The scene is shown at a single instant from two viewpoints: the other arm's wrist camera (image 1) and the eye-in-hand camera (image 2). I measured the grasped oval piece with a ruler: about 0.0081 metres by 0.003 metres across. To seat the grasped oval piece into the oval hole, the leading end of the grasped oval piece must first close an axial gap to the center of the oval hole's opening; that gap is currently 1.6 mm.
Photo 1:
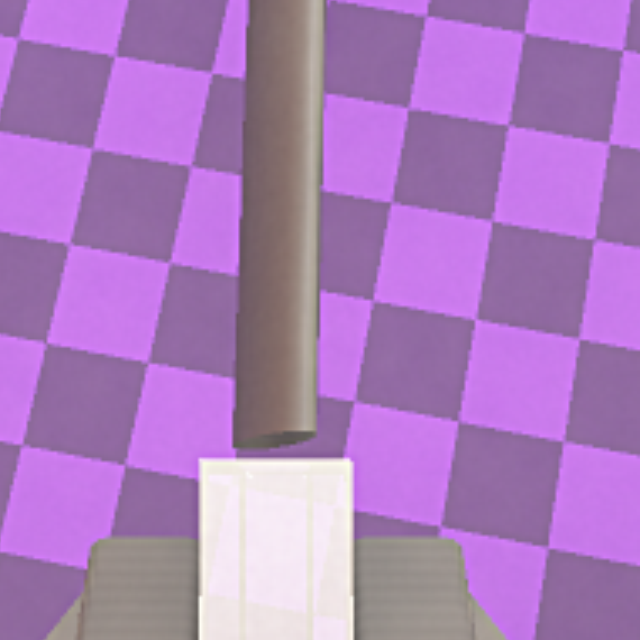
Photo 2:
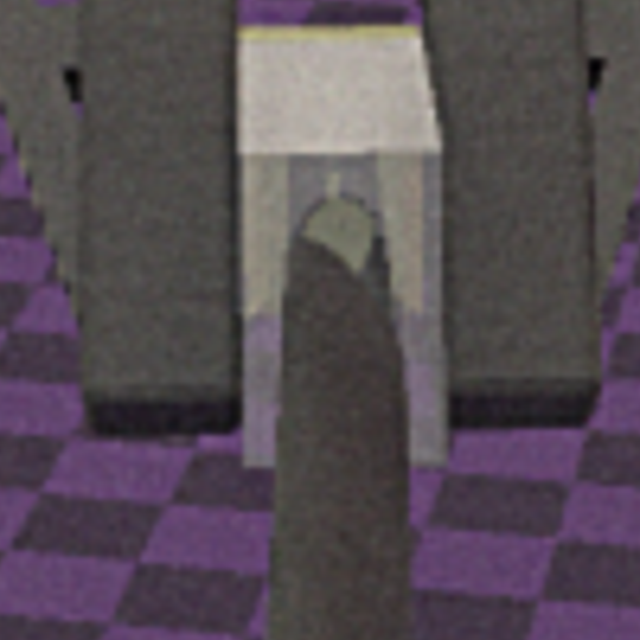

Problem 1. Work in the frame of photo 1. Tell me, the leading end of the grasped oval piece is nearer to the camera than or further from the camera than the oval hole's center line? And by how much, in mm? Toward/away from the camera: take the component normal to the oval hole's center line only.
0.1 mm nearer
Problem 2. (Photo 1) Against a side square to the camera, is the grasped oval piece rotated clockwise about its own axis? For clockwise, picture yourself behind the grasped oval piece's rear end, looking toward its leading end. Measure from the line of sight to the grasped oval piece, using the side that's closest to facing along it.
No
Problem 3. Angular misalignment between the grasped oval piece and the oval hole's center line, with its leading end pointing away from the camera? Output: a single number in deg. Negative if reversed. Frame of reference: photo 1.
-6
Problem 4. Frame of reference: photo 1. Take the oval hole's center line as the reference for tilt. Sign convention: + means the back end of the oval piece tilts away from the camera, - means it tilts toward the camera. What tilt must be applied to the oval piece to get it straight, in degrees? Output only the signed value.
-6
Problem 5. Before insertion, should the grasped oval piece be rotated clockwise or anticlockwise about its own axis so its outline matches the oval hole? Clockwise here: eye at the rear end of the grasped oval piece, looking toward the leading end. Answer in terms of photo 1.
Clockwise
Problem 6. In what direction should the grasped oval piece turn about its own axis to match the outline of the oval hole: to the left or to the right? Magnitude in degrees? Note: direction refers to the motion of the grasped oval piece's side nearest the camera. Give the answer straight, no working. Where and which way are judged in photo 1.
31° left
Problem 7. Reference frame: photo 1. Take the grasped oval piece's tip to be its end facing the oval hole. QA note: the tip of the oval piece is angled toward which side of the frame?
Left
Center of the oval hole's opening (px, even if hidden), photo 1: (276,468)
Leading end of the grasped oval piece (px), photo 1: (273,440)
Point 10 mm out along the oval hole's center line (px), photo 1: (276,295)
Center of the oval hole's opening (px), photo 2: (342,309)
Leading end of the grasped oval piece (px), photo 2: (346,317)
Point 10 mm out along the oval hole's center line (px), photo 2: (347,383)
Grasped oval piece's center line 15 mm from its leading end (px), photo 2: (344,471)
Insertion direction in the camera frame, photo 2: [0.00, -0.18, 0.98]
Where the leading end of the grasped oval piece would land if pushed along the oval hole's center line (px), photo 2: (345,306)
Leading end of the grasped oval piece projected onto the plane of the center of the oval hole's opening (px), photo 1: (273,468)
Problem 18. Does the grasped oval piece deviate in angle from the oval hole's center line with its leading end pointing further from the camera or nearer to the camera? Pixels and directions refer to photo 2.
Nearer
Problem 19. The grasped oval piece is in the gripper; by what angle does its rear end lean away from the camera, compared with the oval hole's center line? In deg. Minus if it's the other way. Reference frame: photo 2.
6
